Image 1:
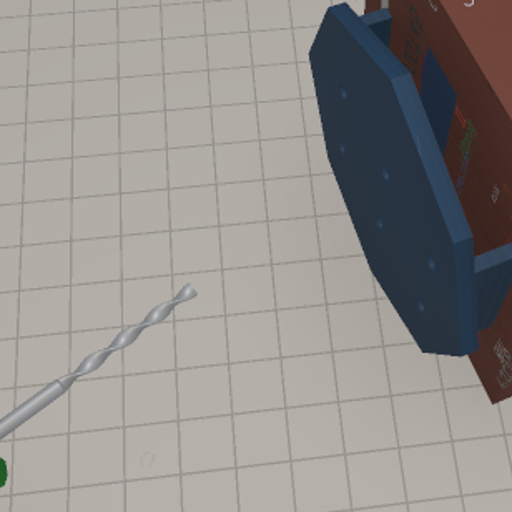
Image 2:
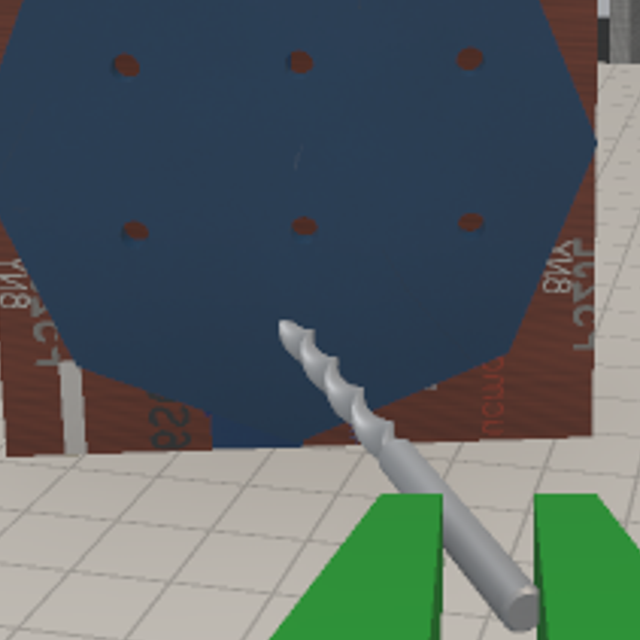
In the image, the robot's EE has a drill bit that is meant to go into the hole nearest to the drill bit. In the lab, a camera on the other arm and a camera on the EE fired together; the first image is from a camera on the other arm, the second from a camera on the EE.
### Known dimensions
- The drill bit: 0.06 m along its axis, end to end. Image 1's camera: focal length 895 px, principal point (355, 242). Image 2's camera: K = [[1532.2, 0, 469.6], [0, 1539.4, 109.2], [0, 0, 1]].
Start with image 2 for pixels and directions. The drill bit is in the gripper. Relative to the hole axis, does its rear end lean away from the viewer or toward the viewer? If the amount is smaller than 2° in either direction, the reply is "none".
Toward
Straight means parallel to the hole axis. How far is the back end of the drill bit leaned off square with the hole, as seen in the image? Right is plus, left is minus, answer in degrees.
17.6°
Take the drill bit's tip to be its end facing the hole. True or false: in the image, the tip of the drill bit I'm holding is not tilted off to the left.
False
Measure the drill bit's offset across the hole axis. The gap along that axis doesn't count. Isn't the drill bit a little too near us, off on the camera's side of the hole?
Yes
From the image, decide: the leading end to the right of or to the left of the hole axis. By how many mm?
0.2 mm right
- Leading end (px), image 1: (193, 288)
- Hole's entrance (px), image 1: (379, 222)
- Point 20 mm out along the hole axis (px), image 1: (297, 253)
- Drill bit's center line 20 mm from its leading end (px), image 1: (115, 345)
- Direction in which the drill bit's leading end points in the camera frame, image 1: [0.75, -0.58, 0.32]
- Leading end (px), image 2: (292, 330)
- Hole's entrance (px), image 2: (304, 230)
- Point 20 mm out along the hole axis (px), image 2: (297, 280)
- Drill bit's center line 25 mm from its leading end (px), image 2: (366, 420)
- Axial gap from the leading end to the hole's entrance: 44.1 mm
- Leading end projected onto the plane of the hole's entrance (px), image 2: (308, 209)
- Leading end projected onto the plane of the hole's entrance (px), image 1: (381, 219)
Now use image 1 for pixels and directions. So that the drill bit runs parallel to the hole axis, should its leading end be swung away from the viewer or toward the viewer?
Toward
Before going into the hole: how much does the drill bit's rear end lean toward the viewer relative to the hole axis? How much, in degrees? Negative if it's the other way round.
8.4
